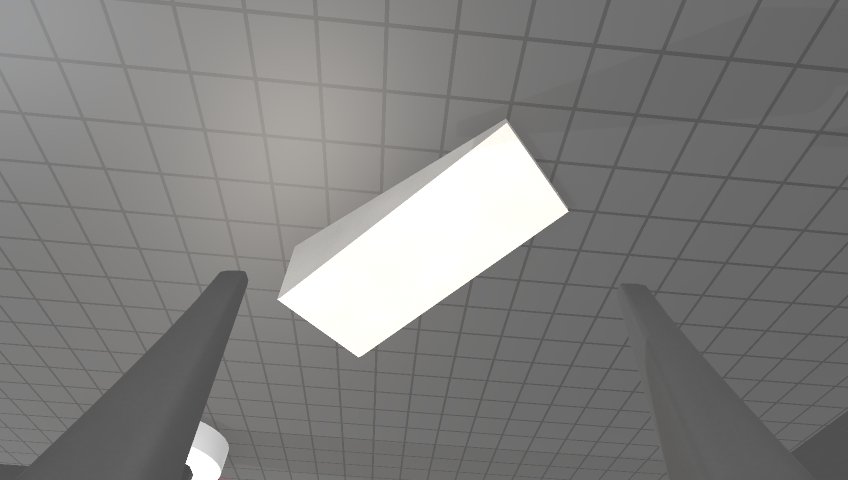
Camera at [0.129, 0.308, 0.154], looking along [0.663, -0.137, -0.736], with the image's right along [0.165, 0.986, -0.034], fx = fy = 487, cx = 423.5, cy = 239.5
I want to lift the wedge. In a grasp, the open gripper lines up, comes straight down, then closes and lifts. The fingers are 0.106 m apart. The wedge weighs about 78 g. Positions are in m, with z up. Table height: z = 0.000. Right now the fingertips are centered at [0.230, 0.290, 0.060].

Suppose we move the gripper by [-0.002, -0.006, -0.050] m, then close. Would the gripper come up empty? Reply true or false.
true

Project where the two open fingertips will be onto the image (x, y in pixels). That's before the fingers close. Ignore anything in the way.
[271, 173] and [565, 182]

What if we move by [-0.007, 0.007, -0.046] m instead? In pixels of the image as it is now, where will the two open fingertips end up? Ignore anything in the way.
[296, 162] and [605, 171]

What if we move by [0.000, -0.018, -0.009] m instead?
[200, 259] and [547, 270]
